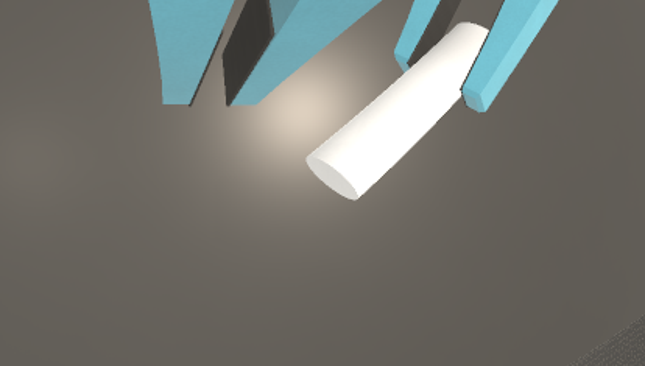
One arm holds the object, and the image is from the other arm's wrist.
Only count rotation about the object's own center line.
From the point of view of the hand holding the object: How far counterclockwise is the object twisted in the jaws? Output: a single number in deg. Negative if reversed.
0

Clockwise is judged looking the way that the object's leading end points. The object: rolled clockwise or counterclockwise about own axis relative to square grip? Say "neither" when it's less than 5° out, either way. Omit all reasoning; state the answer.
neither

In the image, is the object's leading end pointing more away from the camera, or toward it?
toward
